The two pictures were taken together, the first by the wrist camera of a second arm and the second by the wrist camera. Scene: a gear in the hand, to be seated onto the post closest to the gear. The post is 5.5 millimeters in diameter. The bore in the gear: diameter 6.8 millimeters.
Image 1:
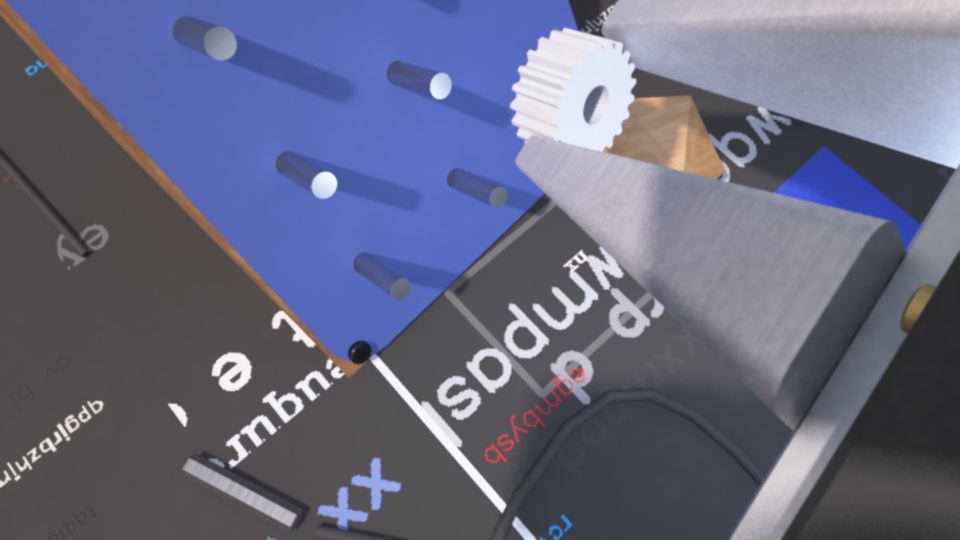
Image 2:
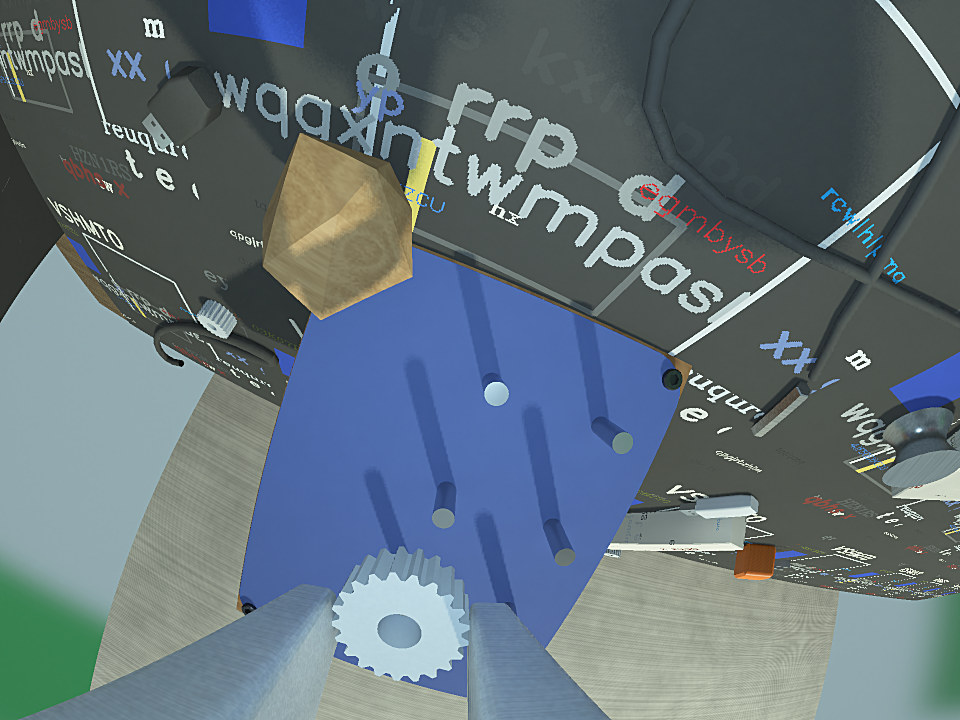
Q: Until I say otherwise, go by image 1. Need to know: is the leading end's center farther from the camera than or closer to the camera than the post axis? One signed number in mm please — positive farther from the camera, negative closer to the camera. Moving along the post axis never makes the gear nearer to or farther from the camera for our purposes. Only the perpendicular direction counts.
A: 1
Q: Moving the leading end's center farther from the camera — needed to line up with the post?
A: no
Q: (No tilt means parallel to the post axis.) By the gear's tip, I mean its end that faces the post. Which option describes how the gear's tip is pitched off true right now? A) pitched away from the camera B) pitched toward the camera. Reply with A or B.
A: B
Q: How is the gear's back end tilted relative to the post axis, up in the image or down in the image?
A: down
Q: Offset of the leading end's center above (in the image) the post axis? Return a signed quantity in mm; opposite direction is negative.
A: 5
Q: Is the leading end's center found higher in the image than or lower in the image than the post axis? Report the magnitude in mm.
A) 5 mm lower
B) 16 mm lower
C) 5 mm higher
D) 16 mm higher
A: C
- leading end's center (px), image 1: (553, 90)
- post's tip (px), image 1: (441, 86)
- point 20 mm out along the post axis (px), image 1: (500, 103)
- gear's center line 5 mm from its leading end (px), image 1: (574, 97)
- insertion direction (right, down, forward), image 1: [-0.61, -0.36, 0.71]
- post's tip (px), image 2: (443, 518)
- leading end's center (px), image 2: (406, 600)
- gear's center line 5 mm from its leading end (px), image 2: (403, 615)
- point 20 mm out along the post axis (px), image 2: (438, 562)
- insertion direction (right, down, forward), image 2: [-0.03, -0.08, 1.00]
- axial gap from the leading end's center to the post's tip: 32 mm
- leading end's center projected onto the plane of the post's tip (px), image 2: (423, 520)
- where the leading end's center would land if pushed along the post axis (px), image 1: (449, 64)
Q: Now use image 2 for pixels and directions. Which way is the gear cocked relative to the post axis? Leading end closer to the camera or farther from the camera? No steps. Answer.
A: farther
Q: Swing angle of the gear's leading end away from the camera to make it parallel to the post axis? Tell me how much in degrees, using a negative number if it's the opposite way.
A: -7
